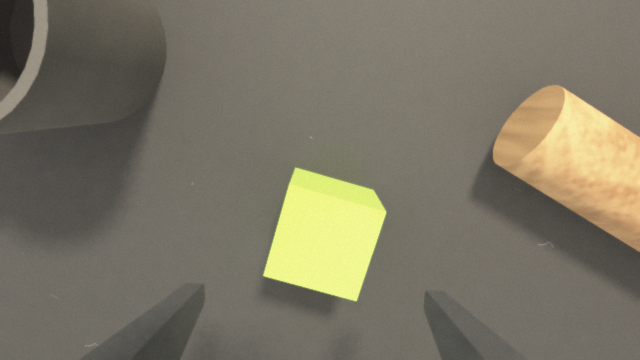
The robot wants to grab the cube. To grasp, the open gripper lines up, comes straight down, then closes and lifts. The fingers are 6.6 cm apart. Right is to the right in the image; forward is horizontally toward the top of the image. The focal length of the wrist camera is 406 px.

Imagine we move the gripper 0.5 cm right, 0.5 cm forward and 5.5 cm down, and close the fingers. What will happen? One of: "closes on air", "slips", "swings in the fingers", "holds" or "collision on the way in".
holds

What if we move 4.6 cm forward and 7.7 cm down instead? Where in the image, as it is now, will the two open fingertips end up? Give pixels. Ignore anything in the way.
[245, 122] and [387, 127]

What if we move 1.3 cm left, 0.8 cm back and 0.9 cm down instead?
[172, 304] and [375, 310]

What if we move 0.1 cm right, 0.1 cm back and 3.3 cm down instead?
[232, 255] and [405, 260]

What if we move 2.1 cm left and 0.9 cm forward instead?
[132, 264] and [355, 271]

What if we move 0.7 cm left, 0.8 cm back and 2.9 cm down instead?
[209, 276] and [384, 281]

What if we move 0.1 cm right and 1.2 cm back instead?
[210, 329] and [425, 335]
